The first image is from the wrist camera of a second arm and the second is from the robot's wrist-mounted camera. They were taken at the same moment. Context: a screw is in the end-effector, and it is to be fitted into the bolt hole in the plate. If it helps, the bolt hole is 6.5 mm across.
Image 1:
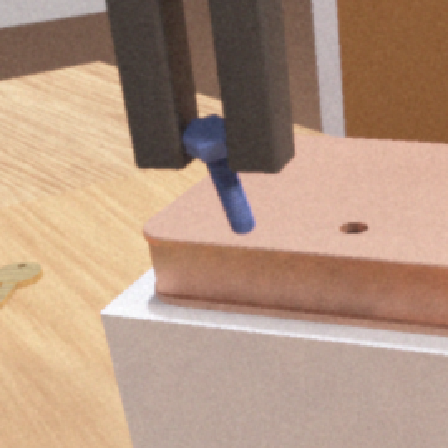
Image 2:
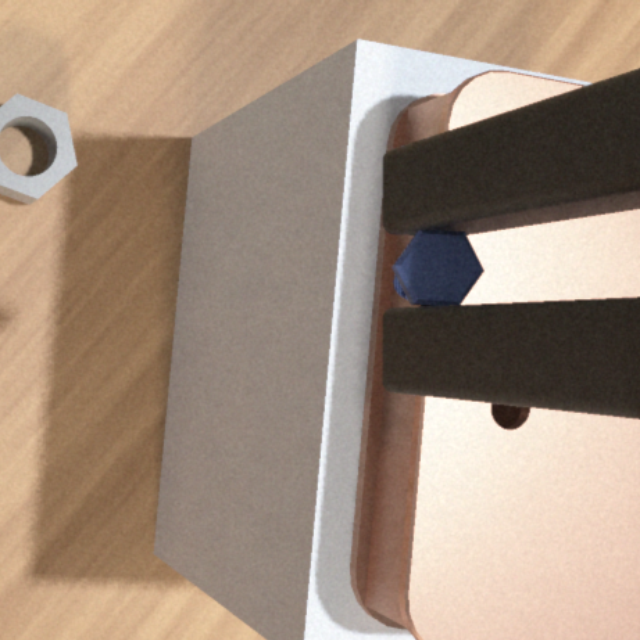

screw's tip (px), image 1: (243, 226)
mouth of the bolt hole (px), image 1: (353, 228)
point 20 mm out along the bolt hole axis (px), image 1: (347, 136)
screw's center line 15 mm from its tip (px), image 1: (221, 168)
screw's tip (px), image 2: (413, 281)
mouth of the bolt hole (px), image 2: (510, 407)
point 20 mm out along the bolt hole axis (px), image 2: (613, 418)
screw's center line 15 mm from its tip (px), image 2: (428, 273)
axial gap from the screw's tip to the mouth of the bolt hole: 0.83 cm
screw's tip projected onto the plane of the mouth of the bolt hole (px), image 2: (380, 284)
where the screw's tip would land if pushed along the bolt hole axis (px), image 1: (248, 264)

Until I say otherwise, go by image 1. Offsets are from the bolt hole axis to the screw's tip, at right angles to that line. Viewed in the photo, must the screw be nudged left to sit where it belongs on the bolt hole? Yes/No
No

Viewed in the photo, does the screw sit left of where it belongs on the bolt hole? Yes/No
Yes

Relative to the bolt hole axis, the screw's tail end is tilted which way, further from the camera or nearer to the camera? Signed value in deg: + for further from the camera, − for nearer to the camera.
-23

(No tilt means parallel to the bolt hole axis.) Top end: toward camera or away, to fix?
away

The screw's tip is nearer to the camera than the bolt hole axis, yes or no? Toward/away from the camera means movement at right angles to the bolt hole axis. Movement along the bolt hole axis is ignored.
yes

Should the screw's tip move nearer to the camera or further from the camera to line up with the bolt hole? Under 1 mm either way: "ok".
further
